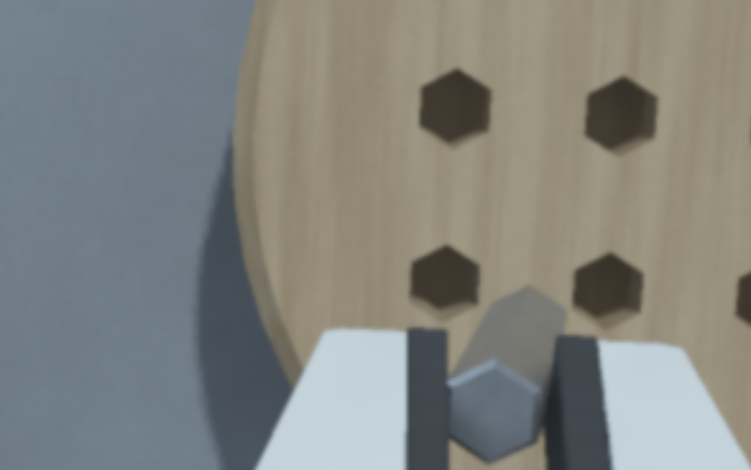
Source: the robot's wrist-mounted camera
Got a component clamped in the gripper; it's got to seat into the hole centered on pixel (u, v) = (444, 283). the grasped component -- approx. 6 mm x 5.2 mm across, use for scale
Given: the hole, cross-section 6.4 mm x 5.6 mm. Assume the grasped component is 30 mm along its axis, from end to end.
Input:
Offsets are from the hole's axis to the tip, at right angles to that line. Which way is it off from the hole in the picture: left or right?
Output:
Right

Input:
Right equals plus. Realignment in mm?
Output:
-4.9 mm

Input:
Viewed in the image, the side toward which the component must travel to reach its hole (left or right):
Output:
Left

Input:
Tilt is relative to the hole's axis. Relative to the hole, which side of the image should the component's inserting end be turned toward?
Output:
Left

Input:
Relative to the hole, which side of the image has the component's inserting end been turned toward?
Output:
Right
